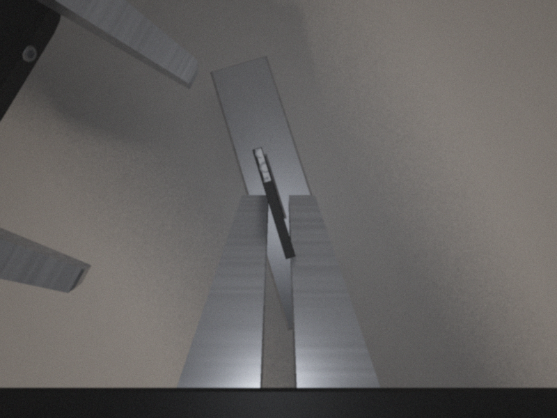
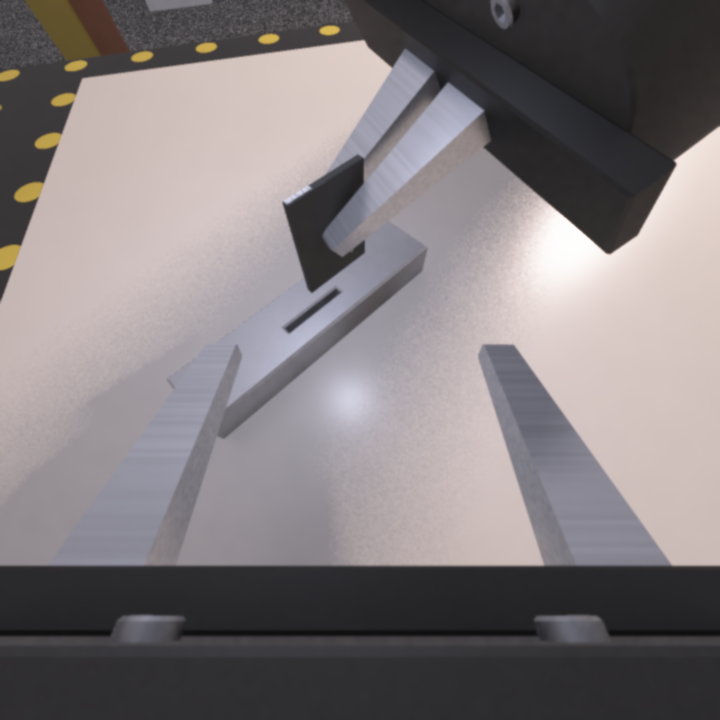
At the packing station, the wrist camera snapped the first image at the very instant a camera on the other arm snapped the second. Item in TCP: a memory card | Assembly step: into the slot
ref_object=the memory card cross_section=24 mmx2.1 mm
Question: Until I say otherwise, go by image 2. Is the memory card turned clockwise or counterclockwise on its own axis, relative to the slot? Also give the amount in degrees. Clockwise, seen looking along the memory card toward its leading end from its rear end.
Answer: 0.0°
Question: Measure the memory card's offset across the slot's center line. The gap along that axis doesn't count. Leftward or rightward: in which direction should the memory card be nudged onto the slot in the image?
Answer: Leftward
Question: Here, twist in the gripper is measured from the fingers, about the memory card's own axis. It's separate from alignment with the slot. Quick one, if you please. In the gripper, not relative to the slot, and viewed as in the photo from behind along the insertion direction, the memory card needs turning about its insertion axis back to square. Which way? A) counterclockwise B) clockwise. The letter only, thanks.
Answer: B
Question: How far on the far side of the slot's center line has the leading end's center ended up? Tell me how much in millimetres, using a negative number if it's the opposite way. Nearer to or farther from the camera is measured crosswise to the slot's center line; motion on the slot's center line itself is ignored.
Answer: +4.6
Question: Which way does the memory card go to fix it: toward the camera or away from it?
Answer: Toward the camera, 4.6 mm.
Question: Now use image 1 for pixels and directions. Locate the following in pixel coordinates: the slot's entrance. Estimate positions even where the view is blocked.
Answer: [271, 187]
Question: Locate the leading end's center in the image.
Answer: [275, 215]
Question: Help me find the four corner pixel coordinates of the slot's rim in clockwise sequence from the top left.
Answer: [258, 157], [265, 155], [284, 216], [277, 219]
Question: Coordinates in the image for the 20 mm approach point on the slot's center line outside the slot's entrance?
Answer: [269, 174]
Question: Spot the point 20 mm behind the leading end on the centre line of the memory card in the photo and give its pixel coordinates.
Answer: [274, 208]
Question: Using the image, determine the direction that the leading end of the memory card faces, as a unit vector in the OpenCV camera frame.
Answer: [0.00, 0.11, 0.99]
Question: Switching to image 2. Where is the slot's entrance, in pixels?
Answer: [313, 308]
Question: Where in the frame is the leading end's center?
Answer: [337, 271]
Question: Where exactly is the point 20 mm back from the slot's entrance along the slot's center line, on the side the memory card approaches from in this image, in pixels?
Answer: [301, 270]
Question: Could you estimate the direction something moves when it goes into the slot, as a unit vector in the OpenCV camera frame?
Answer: [0.03, 0.42, 0.91]
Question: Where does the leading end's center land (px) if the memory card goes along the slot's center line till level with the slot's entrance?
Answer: [340, 292]
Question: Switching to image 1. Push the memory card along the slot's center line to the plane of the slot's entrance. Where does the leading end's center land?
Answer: [275, 217]
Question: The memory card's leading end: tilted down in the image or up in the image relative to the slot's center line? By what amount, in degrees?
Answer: 0.0°
